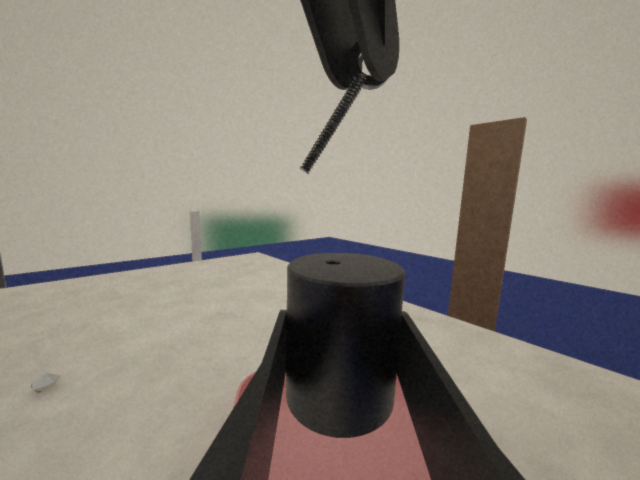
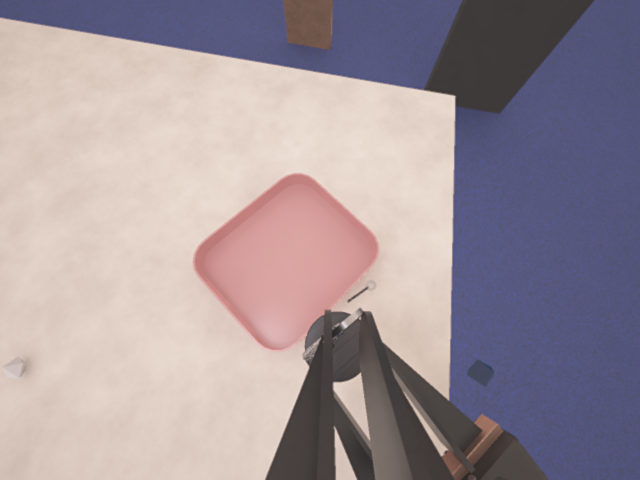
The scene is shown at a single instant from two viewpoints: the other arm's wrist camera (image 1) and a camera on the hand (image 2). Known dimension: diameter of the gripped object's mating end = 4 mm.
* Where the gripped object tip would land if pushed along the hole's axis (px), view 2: [308, 350]

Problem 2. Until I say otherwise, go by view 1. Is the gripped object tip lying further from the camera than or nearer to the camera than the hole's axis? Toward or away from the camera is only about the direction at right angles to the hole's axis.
Further

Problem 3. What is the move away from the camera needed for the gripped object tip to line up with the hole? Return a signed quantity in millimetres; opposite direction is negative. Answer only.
-5.1
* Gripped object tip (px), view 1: [303, 171]
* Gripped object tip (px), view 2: [305, 356]
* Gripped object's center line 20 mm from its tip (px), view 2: [323, 341]

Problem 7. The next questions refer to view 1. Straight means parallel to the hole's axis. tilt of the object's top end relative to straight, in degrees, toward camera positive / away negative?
-2°

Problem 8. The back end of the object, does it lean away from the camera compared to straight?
Yes
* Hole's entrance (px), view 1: [333, 262]
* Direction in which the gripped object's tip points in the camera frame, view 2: [-0.43, 0.59, 0.69]
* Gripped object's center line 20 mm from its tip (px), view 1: [337, 117]
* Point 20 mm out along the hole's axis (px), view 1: [335, 200]

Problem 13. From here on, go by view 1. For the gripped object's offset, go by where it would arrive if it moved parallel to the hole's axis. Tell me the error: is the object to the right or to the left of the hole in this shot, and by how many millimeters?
To the left, 10.4 millimeters

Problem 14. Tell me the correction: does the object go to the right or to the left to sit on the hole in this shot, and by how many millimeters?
To the right, 10.4 millimeters
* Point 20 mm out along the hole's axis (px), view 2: [330, 348]

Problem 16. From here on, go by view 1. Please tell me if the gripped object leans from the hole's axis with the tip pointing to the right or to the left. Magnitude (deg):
Left, 31°
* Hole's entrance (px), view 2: [329, 346]
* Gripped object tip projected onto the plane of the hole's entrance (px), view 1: [302, 258]

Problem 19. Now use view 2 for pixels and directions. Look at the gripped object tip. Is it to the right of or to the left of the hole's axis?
Left

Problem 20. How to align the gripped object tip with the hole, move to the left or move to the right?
Right
